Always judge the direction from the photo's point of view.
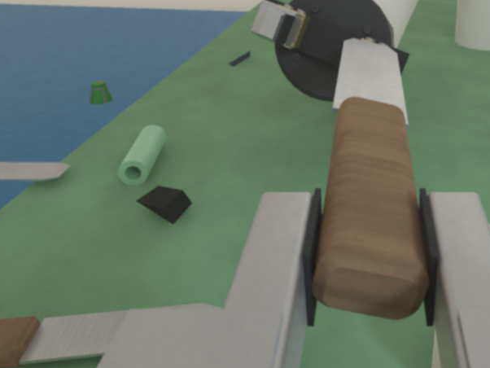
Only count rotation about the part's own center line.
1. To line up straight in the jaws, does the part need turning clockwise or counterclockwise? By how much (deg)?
14 degrees counterclockwise
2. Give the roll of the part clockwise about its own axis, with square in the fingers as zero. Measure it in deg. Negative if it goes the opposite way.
14
